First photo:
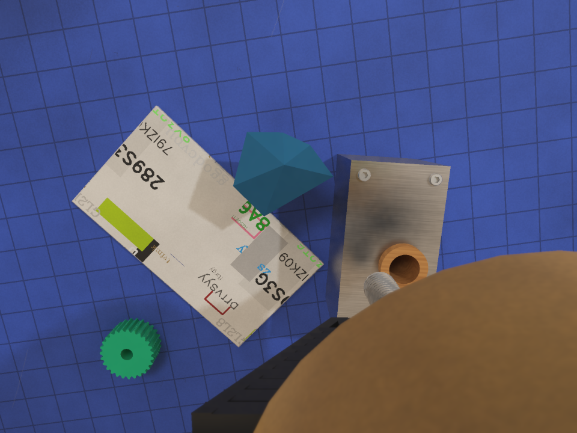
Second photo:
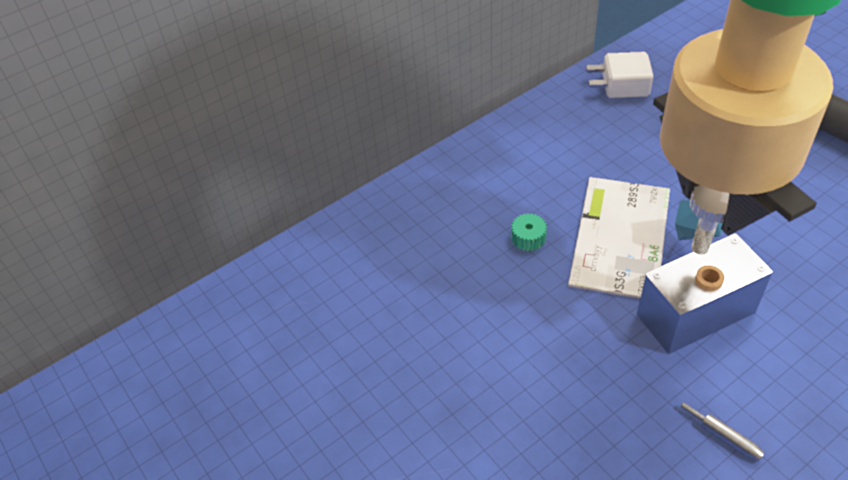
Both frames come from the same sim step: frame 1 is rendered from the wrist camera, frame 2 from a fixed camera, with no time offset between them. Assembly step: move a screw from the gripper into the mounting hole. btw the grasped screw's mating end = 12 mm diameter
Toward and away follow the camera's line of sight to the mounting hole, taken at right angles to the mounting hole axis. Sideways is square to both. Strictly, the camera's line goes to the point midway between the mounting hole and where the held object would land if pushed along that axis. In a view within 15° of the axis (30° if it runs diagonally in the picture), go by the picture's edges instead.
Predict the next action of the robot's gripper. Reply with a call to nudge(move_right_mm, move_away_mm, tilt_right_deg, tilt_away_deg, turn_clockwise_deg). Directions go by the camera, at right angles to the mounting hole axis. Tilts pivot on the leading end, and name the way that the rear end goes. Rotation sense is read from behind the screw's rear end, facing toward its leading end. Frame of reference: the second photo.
nudge(11.7, -6.9, 0, 0, 0)
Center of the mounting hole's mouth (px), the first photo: [404, 269]
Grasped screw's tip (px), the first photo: [379, 286]
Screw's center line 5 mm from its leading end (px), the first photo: [381, 291]
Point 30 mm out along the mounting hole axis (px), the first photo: [428, 297]
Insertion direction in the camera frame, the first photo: [0.00, -0.19, 0.98]
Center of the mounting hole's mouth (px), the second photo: [710, 275]
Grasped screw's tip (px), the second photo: [700, 249]
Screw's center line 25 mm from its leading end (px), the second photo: [707, 224]
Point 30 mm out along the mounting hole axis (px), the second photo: [719, 247]
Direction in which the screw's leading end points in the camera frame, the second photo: [0.06, 0.64, 0.76]
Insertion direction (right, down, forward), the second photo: [0.06, 0.64, 0.76]
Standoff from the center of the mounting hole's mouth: 15.8 mm
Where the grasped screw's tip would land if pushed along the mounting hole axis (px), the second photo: [695, 263]
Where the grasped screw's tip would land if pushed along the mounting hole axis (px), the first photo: [370, 272]
